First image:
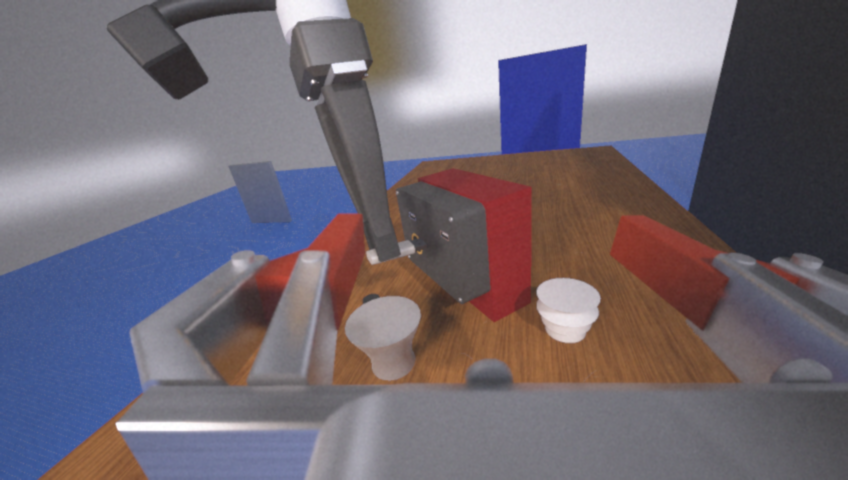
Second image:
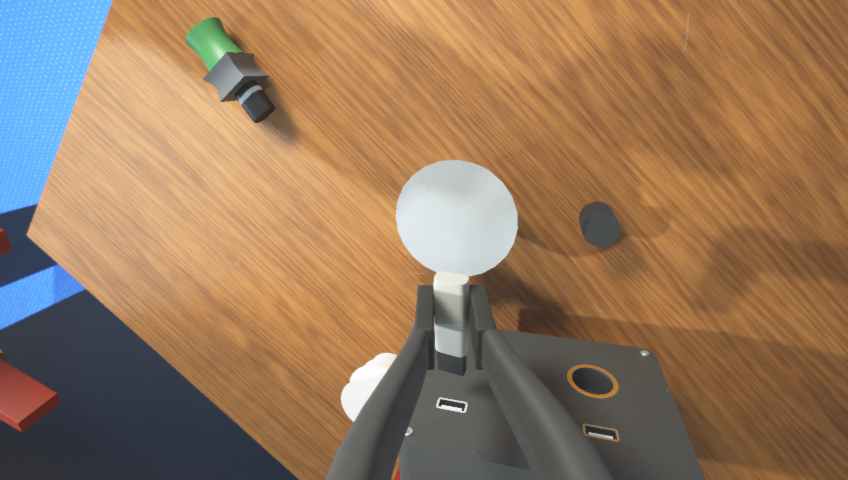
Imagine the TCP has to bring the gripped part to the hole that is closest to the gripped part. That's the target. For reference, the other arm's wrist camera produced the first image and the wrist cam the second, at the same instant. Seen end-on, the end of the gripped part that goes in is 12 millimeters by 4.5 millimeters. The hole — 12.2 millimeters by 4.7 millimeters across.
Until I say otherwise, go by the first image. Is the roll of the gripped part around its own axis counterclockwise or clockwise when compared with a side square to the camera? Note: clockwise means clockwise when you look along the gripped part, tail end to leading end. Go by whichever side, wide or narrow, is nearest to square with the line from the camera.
clockwise

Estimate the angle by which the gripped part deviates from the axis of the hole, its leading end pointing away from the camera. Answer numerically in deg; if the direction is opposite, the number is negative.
2.0

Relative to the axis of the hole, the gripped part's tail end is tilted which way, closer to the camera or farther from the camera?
closer

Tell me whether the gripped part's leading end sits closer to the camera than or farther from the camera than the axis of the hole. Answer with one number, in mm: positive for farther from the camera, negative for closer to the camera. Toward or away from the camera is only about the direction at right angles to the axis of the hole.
0.0

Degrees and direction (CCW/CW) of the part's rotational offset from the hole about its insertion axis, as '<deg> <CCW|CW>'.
7.6 CW

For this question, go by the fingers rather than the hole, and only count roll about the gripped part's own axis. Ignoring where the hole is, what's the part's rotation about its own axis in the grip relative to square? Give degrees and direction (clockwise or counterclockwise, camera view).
21.5° clockwise
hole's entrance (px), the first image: (444, 235)
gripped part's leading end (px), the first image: (424, 243)
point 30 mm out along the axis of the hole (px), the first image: (414, 246)
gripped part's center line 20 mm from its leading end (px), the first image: (402, 248)
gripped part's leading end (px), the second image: (452, 369)
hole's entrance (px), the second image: (451, 405)
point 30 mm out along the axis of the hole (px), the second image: (452, 352)
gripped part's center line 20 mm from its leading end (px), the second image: (451, 334)
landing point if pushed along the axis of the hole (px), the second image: (451, 405)
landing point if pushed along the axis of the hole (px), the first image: (444, 235)

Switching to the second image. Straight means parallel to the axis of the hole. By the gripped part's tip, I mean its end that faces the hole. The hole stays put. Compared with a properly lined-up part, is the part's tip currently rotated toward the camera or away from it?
The tip is rotated 5.2° away from the camera.

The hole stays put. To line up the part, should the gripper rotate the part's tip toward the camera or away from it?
Rotate the tip 5.2° toward the camera.
